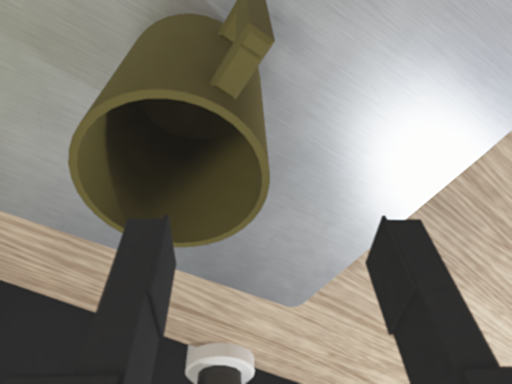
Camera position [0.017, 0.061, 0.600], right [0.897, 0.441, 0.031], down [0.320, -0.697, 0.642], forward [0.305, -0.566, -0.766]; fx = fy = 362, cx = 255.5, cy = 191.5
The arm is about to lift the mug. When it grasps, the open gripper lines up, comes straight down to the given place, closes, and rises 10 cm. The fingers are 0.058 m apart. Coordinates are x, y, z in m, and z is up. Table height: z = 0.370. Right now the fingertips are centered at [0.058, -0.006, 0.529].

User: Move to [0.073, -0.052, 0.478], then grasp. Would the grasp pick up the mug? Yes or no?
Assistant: No
